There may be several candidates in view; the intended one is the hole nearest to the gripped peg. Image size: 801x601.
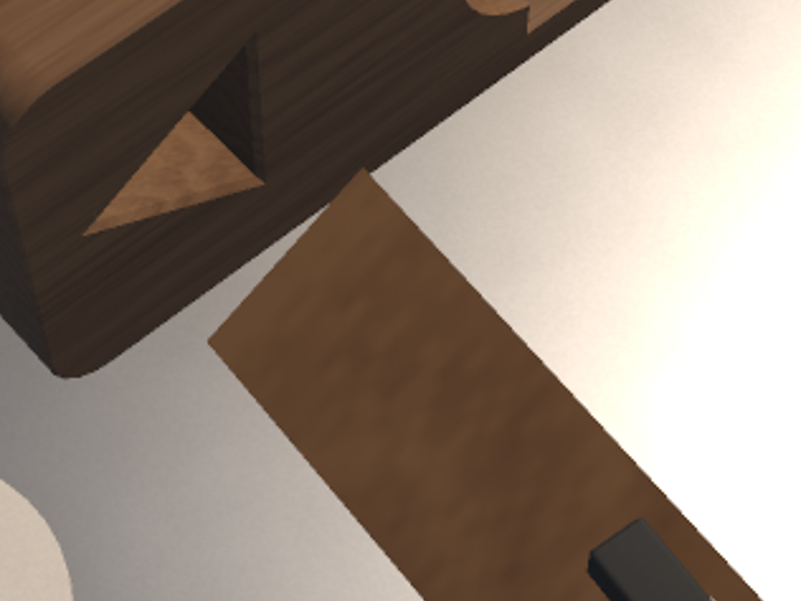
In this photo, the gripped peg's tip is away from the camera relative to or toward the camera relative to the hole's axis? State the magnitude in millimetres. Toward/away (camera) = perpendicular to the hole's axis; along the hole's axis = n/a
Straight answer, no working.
1.6 mm toward
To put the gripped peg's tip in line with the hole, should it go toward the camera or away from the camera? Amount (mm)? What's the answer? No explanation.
1.6 mm away
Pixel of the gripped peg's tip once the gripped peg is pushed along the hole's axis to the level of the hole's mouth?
(198, 148)
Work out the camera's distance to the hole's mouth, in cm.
27.1 cm
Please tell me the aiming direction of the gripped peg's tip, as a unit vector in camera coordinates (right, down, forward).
[-0.61, -0.69, 0.39]
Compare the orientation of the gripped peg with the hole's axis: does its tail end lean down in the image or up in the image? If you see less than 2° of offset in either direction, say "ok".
down
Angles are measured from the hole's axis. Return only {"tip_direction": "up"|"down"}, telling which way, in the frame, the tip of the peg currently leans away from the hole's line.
{"tip_direction": "up"}
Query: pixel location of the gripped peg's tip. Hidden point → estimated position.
(315, 265)
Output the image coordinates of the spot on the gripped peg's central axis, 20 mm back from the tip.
(418, 381)
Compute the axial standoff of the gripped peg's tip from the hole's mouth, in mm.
22.5
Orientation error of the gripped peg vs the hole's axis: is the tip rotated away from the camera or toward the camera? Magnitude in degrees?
1° away
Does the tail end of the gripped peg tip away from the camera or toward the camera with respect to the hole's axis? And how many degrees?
1° toward
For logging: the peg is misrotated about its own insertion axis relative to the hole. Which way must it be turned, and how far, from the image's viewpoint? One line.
clockwise 4 degrees
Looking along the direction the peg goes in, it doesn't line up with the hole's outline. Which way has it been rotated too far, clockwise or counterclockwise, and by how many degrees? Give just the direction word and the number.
counterclockwise 4
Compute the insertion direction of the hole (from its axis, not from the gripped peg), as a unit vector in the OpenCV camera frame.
[-0.65, -0.66, 0.37]
